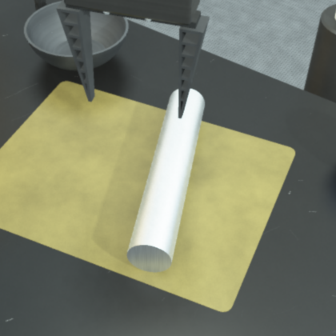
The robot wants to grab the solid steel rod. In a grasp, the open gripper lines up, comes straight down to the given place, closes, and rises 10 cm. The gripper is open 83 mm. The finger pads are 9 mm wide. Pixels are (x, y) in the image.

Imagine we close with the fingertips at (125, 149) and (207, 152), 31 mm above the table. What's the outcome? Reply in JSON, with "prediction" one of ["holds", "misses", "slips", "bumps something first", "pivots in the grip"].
{"prediction": "slips"}
